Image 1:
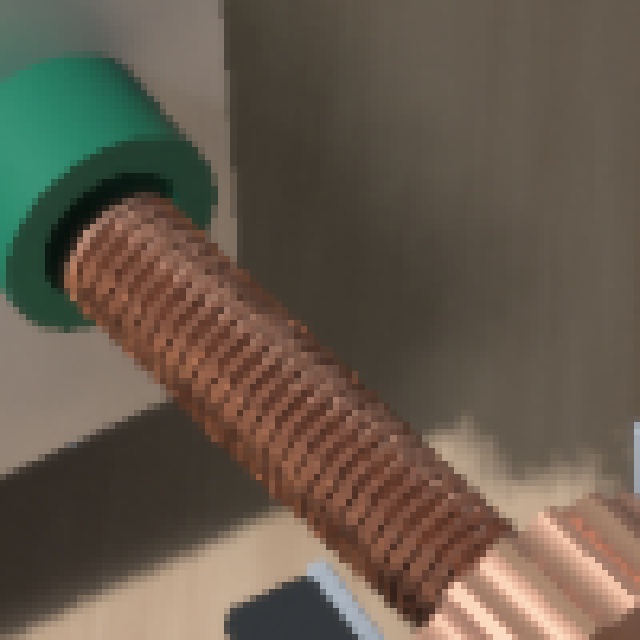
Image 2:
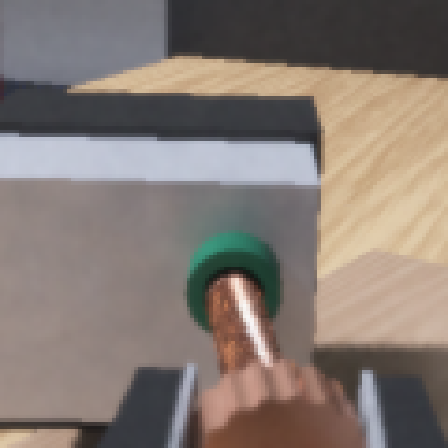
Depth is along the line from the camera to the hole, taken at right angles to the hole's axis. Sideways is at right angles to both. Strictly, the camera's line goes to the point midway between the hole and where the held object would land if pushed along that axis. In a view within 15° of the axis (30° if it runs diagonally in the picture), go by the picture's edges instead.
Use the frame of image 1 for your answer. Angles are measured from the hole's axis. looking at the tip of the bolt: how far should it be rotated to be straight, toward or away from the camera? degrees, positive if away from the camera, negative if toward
+6°
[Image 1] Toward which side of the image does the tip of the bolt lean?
Left
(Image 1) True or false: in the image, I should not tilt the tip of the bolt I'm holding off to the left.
True
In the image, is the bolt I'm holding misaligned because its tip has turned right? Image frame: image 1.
No
